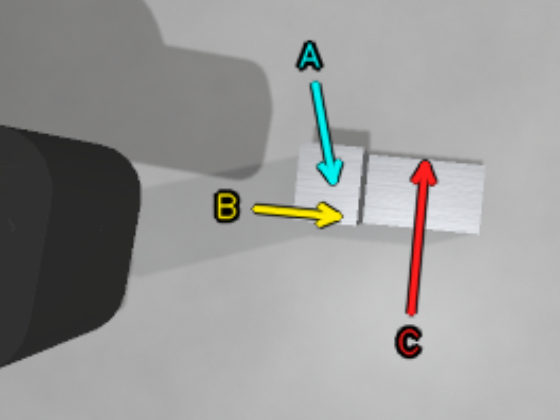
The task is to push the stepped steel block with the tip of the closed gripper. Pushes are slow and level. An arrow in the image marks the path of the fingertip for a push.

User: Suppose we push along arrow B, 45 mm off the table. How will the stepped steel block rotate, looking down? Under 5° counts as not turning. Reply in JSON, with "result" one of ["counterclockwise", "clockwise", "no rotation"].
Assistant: {"result": "counterclockwise"}
